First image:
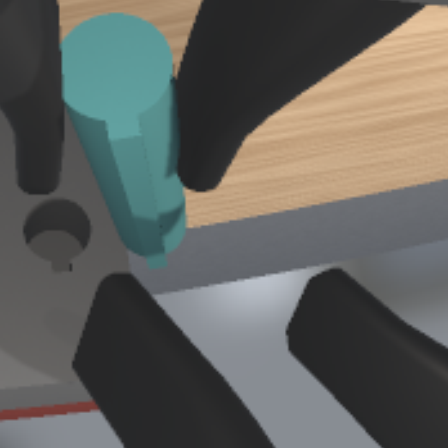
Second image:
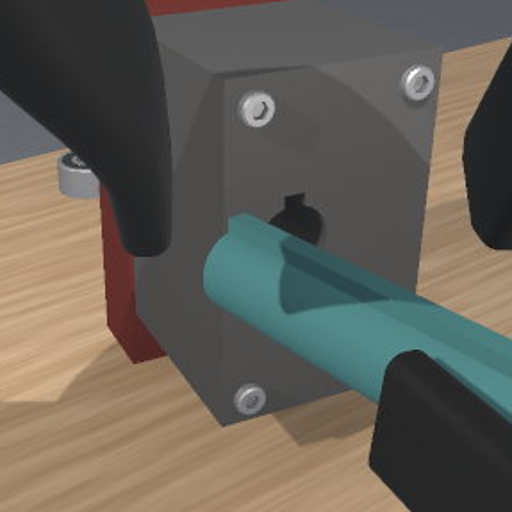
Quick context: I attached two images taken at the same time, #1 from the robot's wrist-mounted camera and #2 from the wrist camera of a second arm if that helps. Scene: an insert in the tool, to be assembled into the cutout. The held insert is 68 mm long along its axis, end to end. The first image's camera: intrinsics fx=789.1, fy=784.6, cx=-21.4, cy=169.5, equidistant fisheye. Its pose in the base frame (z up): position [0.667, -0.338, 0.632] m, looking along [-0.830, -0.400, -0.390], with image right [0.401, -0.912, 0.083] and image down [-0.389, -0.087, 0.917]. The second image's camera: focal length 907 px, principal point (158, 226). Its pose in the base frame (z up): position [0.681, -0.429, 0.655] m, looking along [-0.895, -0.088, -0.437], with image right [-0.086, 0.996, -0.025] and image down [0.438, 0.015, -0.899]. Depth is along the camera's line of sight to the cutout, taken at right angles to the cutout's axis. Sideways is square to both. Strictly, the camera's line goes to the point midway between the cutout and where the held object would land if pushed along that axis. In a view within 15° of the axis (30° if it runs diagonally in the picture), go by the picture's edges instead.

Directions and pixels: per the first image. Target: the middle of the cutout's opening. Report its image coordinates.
(57, 229)
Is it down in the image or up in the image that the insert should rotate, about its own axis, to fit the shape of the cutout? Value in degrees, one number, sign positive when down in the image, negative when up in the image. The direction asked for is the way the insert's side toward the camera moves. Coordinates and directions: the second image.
0
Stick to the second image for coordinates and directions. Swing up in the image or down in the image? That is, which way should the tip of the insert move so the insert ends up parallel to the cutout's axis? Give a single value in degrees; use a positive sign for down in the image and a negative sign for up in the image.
-10
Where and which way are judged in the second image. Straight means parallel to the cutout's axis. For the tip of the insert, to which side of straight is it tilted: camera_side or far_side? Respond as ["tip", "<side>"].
["tip", "camera_side"]
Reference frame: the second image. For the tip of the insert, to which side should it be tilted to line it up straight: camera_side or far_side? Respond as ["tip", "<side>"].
["tip", "far_side"]
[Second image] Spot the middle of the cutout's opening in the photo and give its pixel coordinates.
(292, 241)
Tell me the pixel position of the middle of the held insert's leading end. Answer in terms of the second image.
(236, 267)
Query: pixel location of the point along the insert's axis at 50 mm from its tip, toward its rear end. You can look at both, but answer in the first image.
(128, 126)
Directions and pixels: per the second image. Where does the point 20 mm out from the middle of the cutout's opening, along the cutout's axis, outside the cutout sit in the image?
(355, 292)
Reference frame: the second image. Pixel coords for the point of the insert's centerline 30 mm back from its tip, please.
(377, 345)
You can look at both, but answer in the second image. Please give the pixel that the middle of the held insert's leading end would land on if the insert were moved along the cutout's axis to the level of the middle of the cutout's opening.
(204, 236)
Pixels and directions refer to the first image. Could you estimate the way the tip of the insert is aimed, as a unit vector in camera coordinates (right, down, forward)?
[0.27, 0.32, 0.91]
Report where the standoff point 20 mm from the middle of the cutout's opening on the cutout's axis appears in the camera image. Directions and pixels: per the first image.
(60, 195)
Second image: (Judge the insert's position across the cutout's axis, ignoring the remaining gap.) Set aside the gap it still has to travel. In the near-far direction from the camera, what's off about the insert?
It's too near the camera.
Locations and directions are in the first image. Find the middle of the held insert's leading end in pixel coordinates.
(151, 223)
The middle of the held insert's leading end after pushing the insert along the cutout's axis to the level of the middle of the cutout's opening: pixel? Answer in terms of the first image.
(143, 242)
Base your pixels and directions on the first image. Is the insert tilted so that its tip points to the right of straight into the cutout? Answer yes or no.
yes
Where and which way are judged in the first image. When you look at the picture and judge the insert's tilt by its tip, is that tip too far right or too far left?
The tip is too far right.
